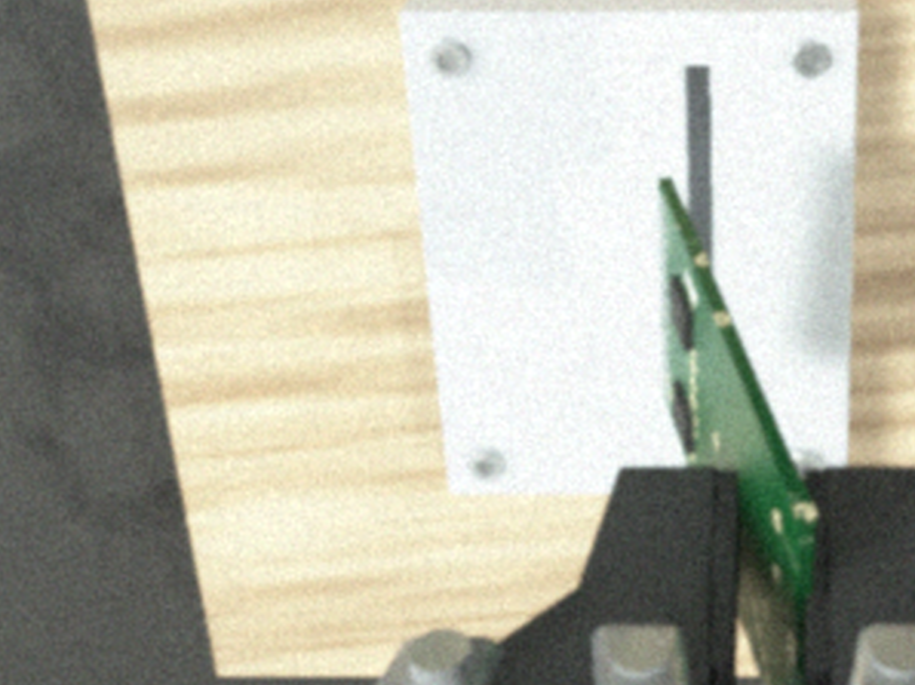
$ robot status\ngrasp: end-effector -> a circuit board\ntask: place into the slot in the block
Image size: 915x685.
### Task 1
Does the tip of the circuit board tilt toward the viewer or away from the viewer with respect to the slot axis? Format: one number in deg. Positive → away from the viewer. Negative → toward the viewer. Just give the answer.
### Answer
-5
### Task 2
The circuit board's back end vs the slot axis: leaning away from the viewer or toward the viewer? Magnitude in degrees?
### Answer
5° away
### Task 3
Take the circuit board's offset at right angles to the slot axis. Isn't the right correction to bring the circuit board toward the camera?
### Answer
Yes
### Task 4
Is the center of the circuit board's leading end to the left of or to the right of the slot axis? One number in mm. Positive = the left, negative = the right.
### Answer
2.5
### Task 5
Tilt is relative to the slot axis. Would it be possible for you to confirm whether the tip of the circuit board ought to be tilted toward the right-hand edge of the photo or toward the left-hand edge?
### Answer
It ought to be tilted toward the right-hand edge.
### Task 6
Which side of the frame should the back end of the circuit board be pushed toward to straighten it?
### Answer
Left
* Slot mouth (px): (699, 185)
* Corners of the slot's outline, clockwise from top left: (683, 64), (711, 64), (715, 297), (689, 297)
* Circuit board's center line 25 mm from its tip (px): (724, 441)
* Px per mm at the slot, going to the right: 8.2
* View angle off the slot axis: 27°
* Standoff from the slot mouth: 18.7 mm
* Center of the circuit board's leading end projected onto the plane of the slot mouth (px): (676, 210)
